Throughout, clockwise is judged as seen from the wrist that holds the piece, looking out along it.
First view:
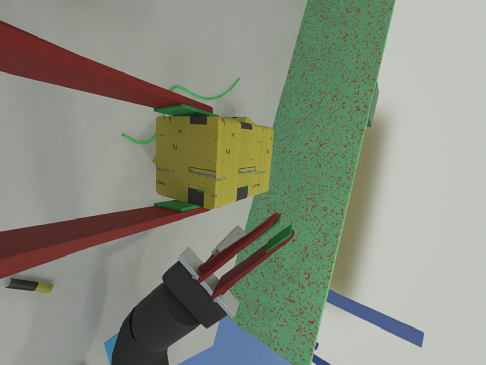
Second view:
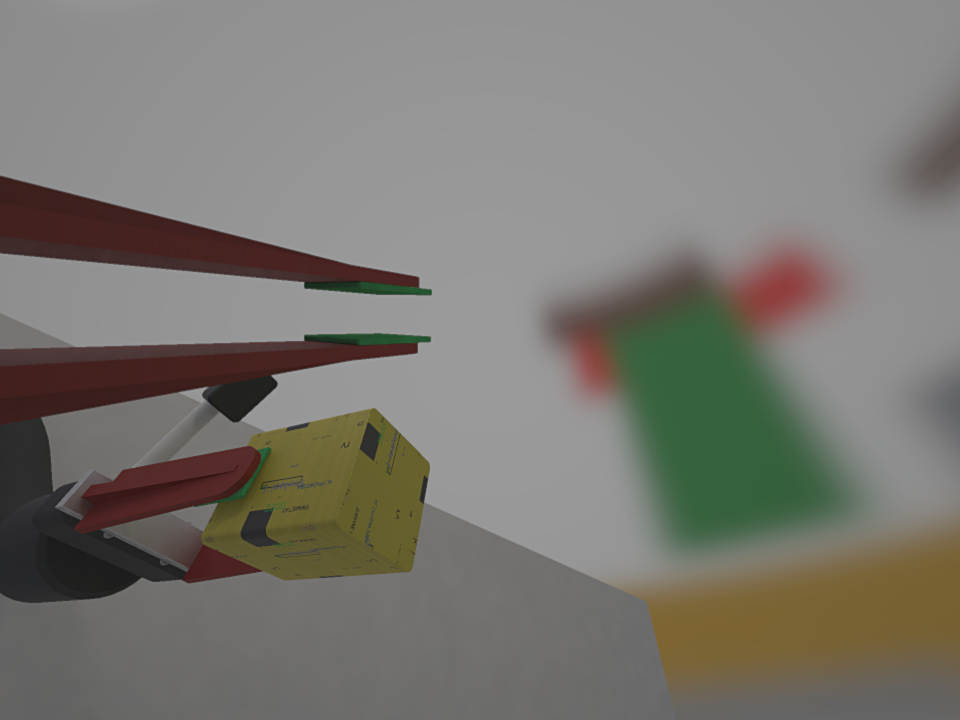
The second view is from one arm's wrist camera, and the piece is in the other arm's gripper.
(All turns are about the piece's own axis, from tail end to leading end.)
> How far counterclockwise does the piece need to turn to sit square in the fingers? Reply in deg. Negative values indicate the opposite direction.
5
